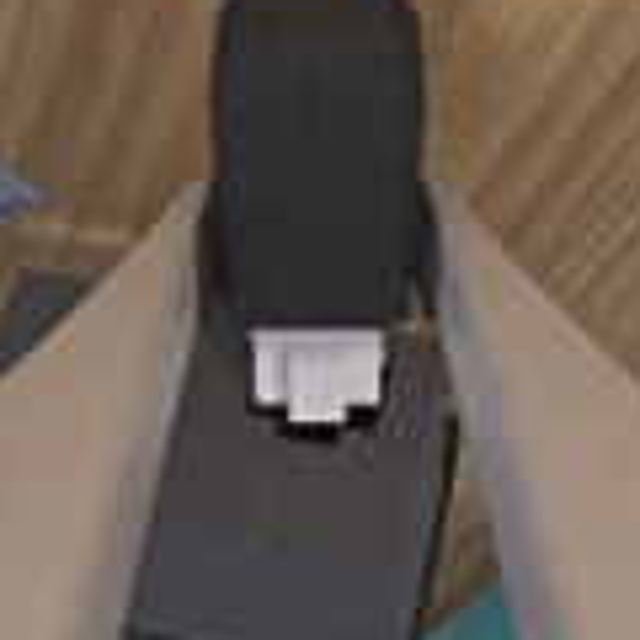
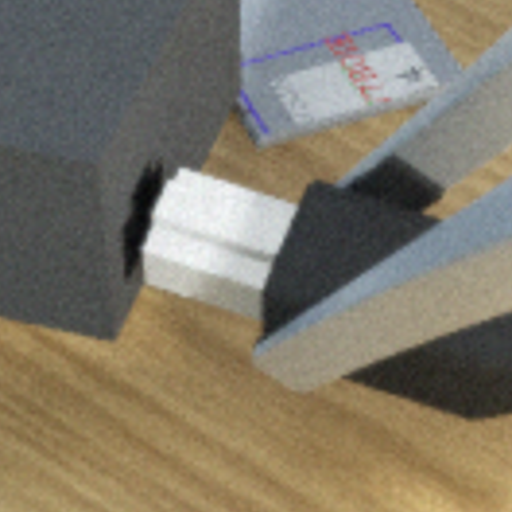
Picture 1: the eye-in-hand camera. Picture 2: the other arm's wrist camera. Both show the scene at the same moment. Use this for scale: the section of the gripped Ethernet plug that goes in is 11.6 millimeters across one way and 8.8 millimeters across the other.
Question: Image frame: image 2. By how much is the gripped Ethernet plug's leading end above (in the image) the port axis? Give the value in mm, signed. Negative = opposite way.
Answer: 0

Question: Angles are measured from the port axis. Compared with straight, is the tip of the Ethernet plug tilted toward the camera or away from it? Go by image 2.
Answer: The tip is tilted 3° toward the camera.

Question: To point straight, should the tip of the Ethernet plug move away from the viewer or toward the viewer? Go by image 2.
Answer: away

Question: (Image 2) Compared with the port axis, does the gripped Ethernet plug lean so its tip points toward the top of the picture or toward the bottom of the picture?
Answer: Up

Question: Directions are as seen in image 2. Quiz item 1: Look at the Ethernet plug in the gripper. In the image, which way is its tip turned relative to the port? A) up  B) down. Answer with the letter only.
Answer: A

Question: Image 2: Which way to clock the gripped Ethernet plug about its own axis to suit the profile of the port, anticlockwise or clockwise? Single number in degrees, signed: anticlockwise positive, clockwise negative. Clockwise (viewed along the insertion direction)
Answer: -13
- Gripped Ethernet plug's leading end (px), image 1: [317, 377]
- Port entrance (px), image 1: [318, 390]
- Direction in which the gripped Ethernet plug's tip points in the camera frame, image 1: [0.00, 0.79, 0.61]
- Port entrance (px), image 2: [143, 220]
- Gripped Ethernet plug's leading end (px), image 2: [161, 225]
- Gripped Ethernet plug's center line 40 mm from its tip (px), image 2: [496, 333]
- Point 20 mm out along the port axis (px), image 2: [312, 255]
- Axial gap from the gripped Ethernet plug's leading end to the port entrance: 2 mm
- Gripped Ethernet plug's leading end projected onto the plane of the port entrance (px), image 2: [143, 221]
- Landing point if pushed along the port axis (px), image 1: [319, 388]

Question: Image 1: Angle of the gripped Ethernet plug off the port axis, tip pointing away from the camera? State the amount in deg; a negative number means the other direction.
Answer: -5

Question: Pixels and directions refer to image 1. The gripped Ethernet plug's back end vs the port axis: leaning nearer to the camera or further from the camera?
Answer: Further
